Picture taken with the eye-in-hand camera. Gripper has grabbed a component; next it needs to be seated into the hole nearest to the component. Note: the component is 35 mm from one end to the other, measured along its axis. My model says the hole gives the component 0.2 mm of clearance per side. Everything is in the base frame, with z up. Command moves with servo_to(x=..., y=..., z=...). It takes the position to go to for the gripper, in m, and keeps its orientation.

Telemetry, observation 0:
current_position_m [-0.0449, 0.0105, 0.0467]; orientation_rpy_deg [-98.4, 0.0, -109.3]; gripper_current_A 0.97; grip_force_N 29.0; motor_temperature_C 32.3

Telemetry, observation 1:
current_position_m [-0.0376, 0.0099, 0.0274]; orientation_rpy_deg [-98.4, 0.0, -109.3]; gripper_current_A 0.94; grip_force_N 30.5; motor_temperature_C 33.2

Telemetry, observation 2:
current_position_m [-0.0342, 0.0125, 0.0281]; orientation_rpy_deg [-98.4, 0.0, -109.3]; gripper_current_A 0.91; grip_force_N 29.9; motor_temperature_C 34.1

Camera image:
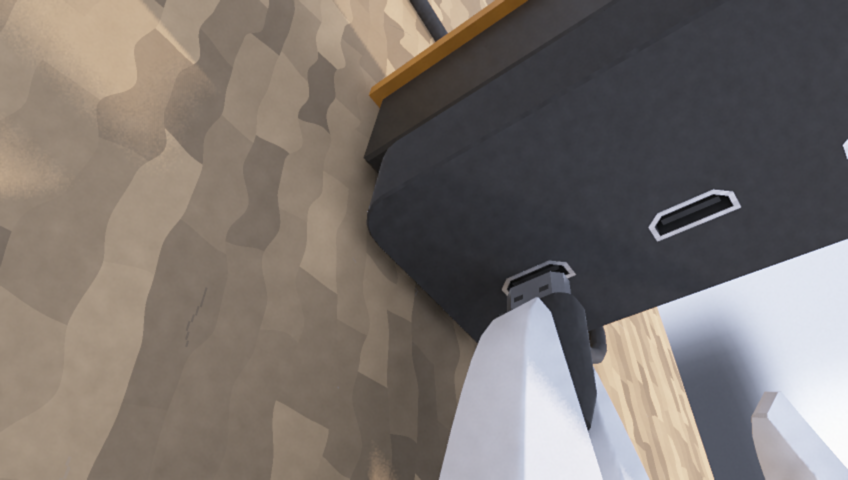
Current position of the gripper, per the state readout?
[-0.0342, 0.0125, 0.0281]
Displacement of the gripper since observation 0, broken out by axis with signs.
[0.0107, 0.0020, -0.0186]
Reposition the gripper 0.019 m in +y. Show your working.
Now at [-0.0342, 0.0125, 0.0281]
Move by [0.0000, 0.0190, 0.0000]
x: -0.0342 + 0.0000 = -0.0342
y: 0.0125 + 0.0190 = 0.0315
z: 0.0281 + 0.0000 = 0.0281
=> servo_to(x=-0.0342, y=0.0315, z=0.0281)
